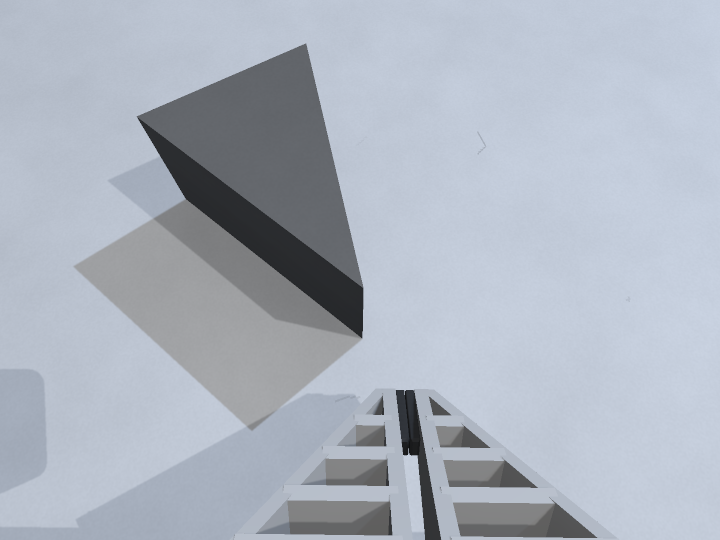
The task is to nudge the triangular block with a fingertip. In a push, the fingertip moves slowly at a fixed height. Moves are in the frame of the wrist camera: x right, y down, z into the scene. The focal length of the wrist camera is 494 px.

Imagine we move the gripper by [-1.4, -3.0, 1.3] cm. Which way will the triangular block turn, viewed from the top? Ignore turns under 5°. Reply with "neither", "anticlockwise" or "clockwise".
neither

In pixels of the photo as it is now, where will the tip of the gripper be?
[344, 266]
